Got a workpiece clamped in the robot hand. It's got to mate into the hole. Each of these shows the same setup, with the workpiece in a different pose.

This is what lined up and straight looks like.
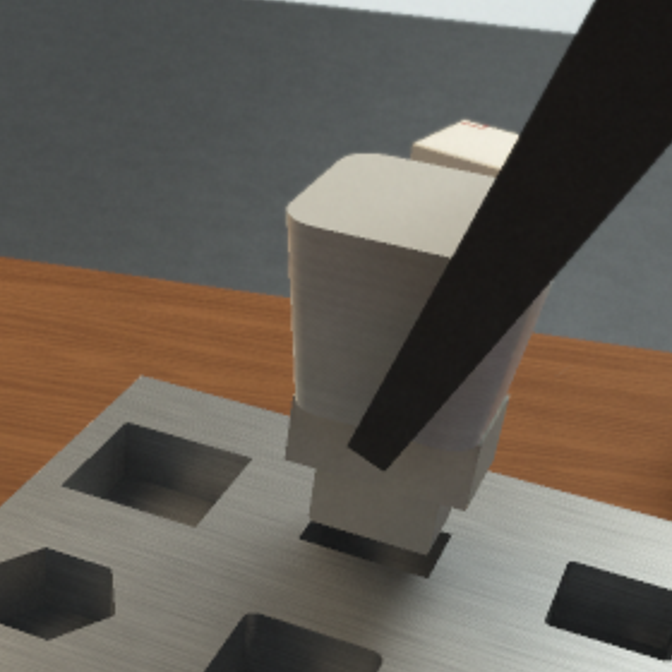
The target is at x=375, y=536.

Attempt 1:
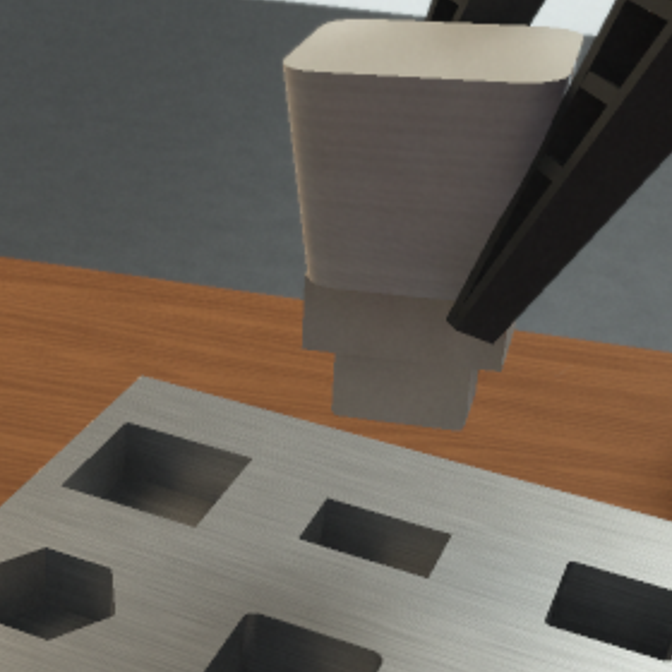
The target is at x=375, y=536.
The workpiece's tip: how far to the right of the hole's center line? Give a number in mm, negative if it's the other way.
0.7
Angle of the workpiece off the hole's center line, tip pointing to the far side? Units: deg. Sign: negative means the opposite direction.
-2

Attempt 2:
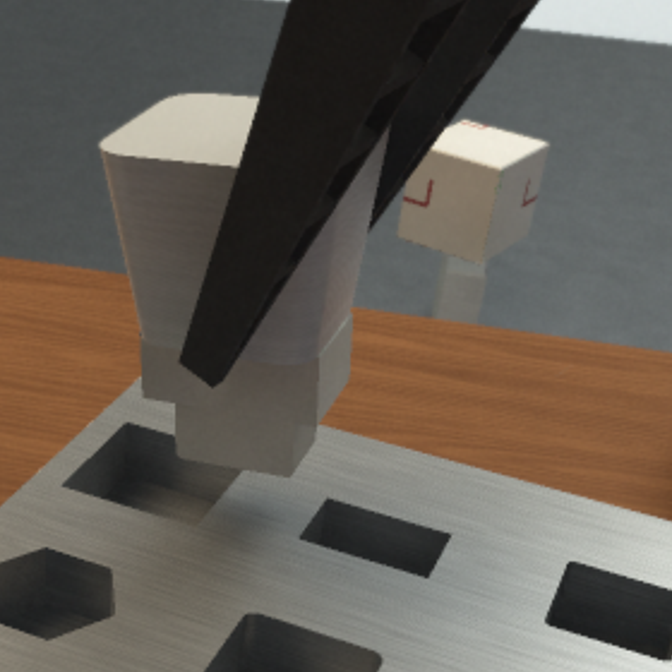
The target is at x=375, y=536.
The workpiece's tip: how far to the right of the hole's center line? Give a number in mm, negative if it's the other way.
-30.0
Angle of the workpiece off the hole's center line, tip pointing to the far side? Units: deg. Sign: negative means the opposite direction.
-1

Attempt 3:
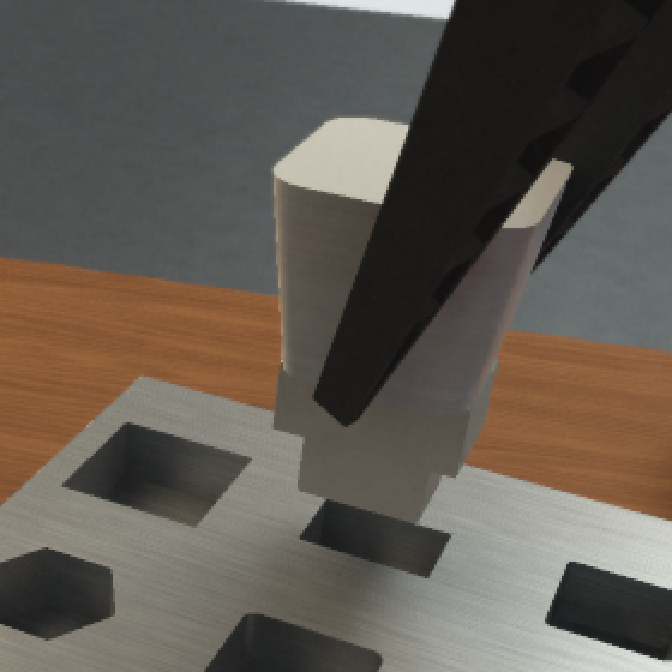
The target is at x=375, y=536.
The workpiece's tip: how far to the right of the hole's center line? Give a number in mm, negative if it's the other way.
-3.4
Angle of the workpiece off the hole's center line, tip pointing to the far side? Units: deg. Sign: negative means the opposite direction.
0

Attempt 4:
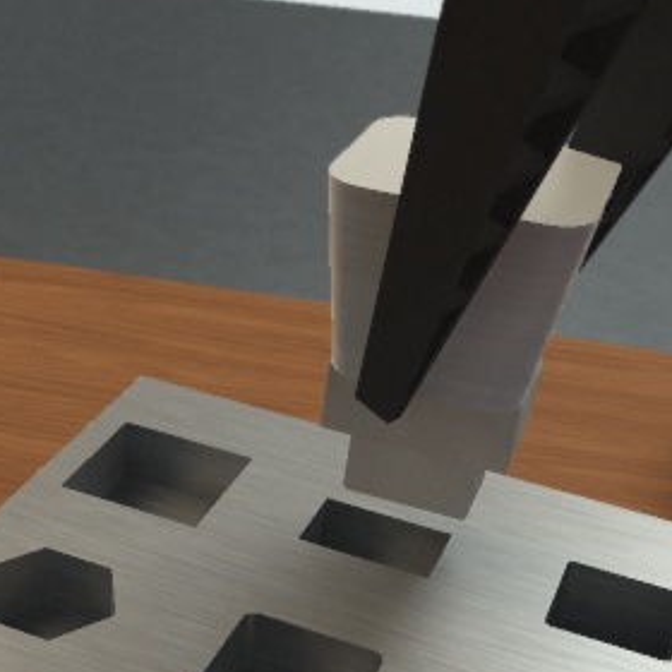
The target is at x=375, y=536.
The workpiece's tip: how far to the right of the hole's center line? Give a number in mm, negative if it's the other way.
5.6
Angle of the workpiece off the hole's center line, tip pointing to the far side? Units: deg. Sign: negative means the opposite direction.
0

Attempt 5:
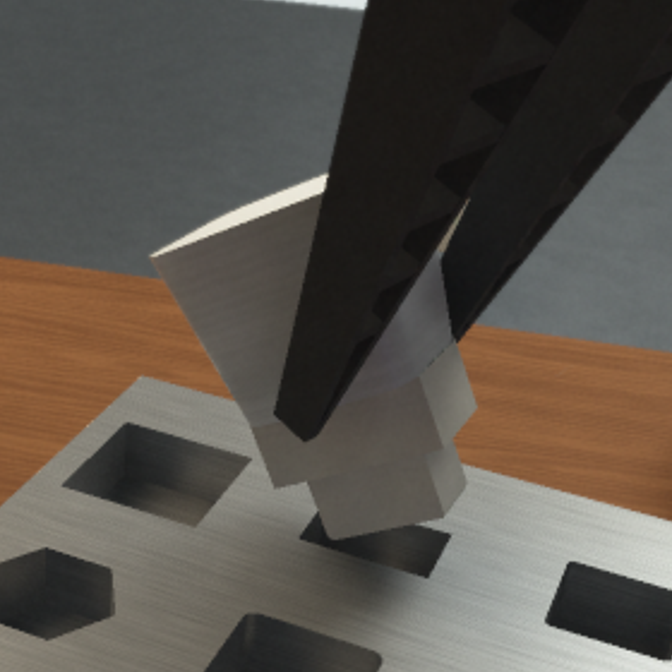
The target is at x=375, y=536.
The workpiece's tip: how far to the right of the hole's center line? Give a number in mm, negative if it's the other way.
3.9
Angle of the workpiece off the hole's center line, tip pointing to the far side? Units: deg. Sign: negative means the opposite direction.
-12
